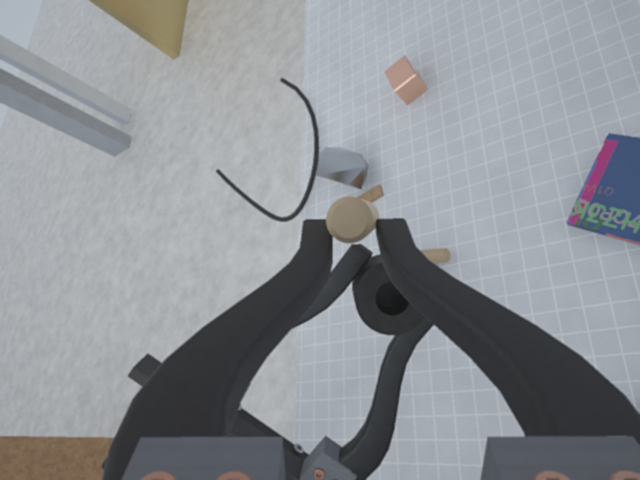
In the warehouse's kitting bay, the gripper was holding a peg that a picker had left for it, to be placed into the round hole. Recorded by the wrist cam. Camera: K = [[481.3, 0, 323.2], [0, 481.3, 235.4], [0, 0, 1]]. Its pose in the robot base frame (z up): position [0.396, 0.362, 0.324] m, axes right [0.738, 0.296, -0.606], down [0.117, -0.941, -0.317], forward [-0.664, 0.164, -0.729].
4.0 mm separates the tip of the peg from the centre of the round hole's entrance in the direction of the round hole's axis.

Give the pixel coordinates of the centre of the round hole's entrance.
(392, 298)

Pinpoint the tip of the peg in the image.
(362, 217)

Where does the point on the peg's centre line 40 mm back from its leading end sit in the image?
(350, 219)

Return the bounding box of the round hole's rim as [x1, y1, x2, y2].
[375, 281, 409, 315]

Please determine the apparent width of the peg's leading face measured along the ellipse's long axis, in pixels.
26 px

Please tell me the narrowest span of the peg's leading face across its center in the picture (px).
26 px

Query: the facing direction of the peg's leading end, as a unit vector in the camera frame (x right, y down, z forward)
[0.15, -0.05, 0.99]

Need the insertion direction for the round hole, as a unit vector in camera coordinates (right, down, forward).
[0.02, -0.07, 1.00]

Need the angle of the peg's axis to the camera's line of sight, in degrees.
4.2°

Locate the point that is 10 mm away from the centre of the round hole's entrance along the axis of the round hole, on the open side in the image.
(396, 304)

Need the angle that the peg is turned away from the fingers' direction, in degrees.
22.5°

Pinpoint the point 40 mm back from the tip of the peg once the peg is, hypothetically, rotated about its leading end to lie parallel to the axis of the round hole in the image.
(373, 222)

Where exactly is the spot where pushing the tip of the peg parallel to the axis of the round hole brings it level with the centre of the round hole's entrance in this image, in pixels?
(361, 216)

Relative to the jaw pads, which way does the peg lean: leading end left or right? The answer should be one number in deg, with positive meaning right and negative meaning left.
7.8

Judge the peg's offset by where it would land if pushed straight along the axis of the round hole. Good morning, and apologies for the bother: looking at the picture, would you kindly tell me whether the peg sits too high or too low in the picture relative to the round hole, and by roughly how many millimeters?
Too high, by 27.3 mm

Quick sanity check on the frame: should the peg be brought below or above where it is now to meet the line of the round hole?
Below

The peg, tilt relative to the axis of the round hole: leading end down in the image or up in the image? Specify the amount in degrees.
down, 1.0°

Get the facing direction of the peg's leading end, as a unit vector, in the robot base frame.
[-0.55, 0.26, -0.79]

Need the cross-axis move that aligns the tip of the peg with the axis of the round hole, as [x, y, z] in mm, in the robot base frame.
[9.7, -22.2, -16.3]

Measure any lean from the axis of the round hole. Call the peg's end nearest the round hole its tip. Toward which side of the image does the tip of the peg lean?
Right

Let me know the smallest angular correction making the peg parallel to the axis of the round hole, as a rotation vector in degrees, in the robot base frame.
[0, 8, 2]
